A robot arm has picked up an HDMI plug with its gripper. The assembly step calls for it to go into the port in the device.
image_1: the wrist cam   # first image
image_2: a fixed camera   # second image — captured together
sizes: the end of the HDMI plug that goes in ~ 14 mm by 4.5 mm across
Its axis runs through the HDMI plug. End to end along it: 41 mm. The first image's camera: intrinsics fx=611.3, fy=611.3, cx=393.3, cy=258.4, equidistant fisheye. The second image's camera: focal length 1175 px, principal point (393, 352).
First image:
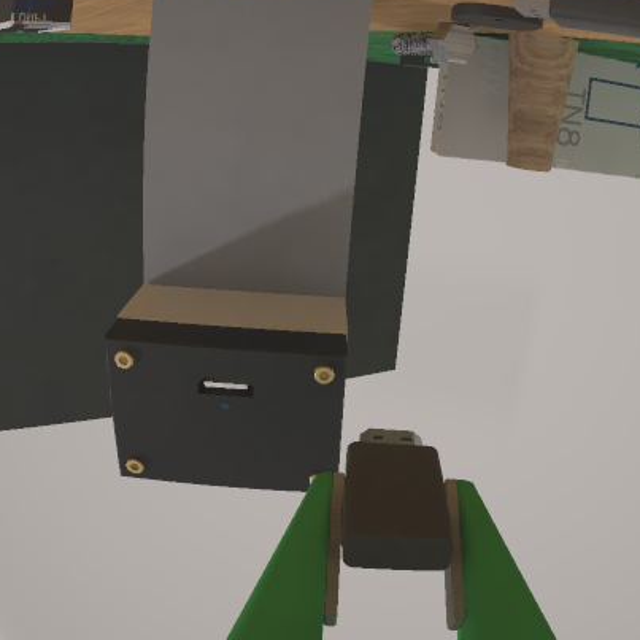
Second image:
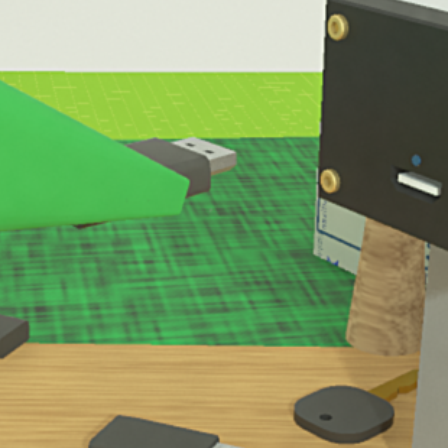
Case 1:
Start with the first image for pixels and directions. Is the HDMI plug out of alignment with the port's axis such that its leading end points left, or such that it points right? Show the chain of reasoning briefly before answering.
Leading end at (390, 437)
30 mm back along its center line: (395, 517)
If it were straight, that would be at (406, 523)
The difference has a component of 11.9 px left
At about 5.36 px/mm, that's 11.9 / 5.36 = 2.2 mm
Its rear end leans asin(2.2 / 30) = 4° that way, so its leading end points right
Answer: Right

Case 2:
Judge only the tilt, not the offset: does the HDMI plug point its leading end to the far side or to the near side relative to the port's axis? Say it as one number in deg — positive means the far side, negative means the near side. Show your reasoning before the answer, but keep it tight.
If it were straight, the HDMI plug would be seen about 34° from end-on
It's seen about 30° from end-on
Its rear end leans 34 - 30 = 4° to the near side, so its leading end points to the far side
Answer: 4

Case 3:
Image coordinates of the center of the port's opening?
(225, 387)

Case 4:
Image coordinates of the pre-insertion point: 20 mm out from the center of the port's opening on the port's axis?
(212, 428)

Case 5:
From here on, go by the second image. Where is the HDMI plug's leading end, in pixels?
(215, 154)

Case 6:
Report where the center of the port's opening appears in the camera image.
(414, 185)

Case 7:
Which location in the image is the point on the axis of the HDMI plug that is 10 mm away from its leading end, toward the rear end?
(178, 164)

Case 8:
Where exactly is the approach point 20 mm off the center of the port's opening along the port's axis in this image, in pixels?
(342, 202)

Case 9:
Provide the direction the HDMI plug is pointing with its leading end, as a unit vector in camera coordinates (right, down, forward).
[0.66, -0.33, 0.67]

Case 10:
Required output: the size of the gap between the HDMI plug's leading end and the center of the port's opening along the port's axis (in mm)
20.6

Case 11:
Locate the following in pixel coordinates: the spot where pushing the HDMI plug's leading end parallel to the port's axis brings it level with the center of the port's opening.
(289, 140)

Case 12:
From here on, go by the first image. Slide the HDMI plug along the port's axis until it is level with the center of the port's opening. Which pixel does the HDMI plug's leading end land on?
(382, 393)

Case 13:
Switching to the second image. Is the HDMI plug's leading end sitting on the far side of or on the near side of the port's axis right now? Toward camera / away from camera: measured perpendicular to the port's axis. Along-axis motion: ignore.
Far side

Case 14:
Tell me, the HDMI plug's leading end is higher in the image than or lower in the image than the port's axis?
Higher

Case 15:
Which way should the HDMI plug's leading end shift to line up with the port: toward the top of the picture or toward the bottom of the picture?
Down
